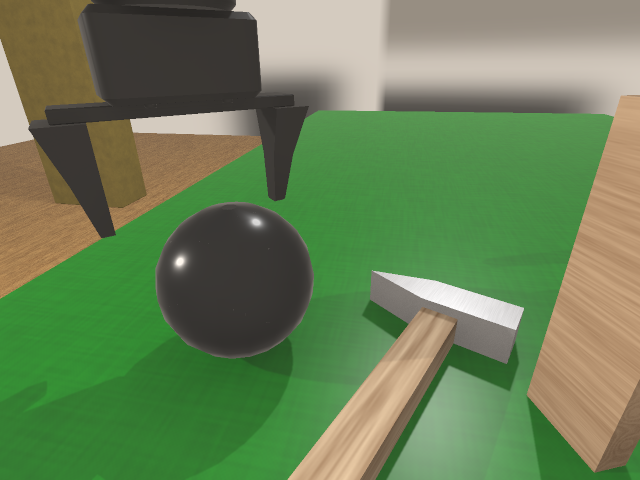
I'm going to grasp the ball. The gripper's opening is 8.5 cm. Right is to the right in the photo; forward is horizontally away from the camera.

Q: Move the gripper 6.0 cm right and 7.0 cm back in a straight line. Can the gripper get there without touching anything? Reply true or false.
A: true
